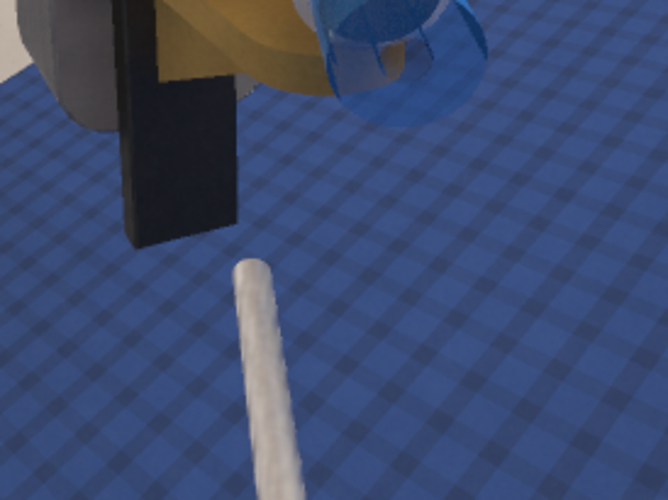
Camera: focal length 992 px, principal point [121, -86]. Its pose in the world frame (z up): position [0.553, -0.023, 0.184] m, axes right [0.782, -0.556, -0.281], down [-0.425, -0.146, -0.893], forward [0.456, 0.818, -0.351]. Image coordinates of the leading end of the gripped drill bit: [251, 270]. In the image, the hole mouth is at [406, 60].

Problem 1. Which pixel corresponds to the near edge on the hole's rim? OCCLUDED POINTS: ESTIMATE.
[402, 37]
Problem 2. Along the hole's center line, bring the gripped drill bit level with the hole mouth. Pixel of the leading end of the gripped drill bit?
[246, 219]
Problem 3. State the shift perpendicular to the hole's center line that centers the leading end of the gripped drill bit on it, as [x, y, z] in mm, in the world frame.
[12.6, -10.1, 12.3]
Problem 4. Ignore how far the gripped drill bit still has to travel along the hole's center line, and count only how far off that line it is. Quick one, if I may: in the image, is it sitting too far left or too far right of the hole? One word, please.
left
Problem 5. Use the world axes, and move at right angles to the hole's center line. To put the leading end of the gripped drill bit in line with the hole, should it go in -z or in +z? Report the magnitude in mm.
+z, 12 mm
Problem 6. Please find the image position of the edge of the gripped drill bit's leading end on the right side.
[269, 266]
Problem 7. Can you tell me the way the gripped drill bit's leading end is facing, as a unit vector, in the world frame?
[0.61, 0.79, 0.05]
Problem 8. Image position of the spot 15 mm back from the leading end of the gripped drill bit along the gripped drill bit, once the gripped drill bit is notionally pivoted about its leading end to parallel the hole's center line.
[265, 427]
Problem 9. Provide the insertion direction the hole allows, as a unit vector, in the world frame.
[0.63, 0.78, 0.00]
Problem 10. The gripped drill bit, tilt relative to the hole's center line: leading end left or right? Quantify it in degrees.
left, 1°
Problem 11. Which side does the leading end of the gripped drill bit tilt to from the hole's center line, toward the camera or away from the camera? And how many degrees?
toward, 3°
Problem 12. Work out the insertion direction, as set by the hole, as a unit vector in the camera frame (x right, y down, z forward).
[0.06, -0.38, 0.92]
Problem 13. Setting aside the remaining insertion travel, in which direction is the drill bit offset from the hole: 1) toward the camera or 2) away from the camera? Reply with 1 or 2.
2
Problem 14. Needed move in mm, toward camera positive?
13 mm
